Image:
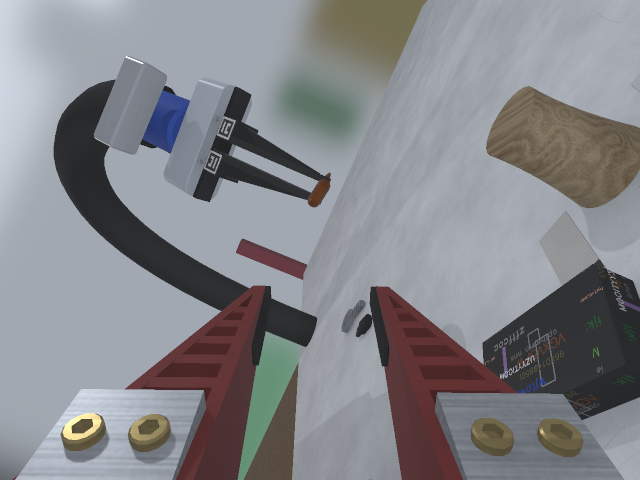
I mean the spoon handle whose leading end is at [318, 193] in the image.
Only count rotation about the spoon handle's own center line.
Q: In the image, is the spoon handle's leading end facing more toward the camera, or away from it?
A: toward
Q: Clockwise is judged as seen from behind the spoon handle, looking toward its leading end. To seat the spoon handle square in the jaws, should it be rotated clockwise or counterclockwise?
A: clockwise
